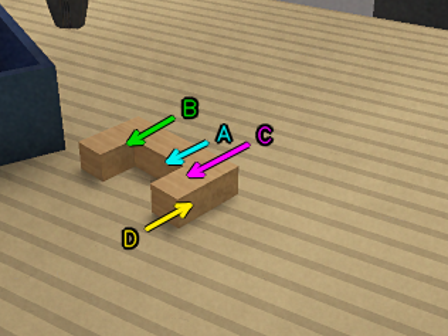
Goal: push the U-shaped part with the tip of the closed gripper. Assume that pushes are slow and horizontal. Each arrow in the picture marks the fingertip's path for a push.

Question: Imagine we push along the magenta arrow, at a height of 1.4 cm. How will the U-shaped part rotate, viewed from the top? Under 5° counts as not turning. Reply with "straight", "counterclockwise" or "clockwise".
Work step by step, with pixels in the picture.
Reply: The push goes from (247, 144) to (190, 174).
In the picture, it goes mostly left.
The center of mass is at (161, 164). Projected to the push's height, it's at (161, 159).
The push's line passes below the center of mass.
Pushing left, below the center of mass, turns it clockwise.
Answer: clockwise
